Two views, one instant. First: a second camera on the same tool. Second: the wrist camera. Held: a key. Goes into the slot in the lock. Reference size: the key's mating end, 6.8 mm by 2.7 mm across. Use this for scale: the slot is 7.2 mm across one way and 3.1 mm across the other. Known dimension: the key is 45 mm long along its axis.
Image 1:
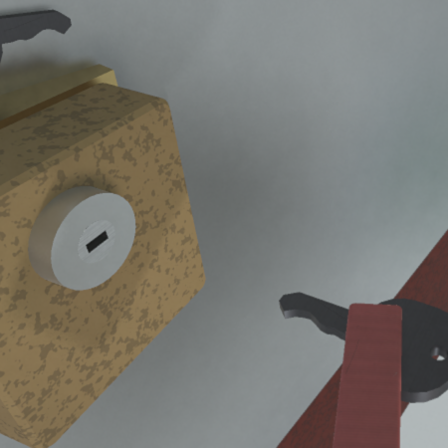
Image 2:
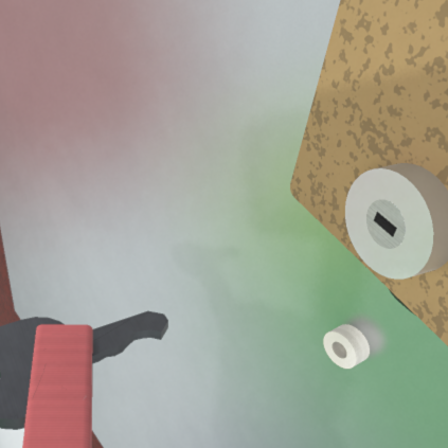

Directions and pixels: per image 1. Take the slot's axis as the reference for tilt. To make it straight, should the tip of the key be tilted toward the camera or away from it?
The tip should be tilted 3° toward the camera.
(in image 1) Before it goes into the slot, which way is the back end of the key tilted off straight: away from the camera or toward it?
The back end is tilted 3° toward the camera.
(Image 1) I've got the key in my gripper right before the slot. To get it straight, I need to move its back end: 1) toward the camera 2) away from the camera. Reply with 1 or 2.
2
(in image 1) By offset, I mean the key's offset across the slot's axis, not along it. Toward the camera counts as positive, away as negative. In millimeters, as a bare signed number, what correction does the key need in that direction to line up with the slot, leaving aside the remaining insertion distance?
-10
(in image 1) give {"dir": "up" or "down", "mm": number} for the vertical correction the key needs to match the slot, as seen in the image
{"dir": "down", "mm": 1}
